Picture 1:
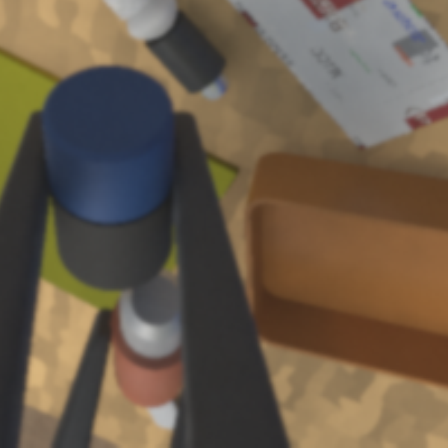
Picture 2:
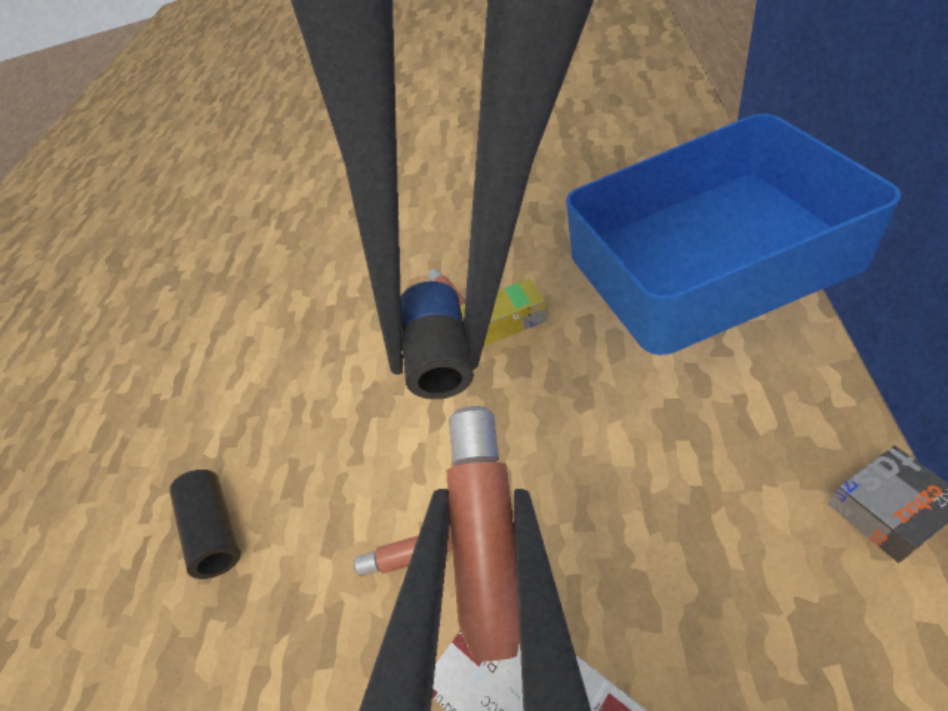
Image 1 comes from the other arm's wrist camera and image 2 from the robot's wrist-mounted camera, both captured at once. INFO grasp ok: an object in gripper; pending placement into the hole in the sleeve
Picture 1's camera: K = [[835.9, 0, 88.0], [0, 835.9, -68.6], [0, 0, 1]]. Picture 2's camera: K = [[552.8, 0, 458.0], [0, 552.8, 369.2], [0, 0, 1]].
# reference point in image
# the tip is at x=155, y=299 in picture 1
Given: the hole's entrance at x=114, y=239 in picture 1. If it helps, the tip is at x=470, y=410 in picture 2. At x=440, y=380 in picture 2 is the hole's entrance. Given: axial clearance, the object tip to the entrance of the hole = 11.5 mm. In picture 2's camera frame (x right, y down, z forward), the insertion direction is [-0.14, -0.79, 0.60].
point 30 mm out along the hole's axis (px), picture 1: x=120, y=348
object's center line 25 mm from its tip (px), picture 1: x=151, y=340
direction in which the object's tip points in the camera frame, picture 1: [-0.04, -0.63, -0.77]
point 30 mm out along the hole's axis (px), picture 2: x=455, y=487
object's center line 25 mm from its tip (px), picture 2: x=481, y=516
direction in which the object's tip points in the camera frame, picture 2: [-0.09, -0.93, 0.35]
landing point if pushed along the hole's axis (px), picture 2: x=463, y=373
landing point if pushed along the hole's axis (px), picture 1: x=154, y=254

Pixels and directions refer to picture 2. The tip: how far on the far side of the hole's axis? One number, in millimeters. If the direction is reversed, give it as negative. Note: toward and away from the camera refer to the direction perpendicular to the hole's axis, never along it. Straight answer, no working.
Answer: -1.5

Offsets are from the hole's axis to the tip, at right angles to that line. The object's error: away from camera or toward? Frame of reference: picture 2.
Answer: Toward the camera.

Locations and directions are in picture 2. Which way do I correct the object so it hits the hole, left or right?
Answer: left

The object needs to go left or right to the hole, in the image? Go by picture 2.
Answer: Left

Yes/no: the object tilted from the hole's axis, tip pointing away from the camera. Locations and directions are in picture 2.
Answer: no
